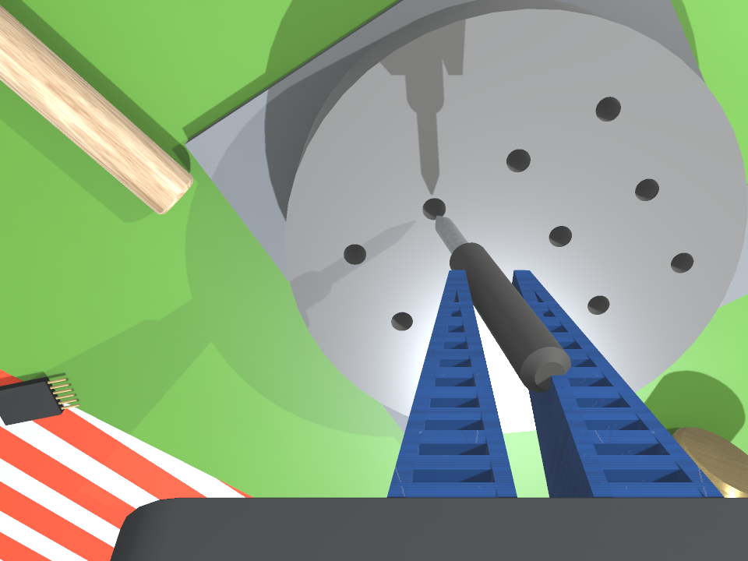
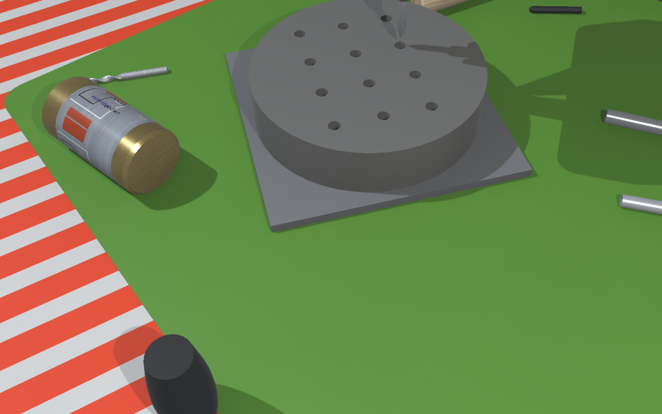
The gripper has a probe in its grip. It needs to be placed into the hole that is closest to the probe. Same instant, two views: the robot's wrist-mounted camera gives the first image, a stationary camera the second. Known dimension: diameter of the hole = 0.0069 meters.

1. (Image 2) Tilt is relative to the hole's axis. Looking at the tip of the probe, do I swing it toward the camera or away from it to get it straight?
Toward
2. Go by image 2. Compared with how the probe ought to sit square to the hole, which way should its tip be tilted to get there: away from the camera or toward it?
Toward it
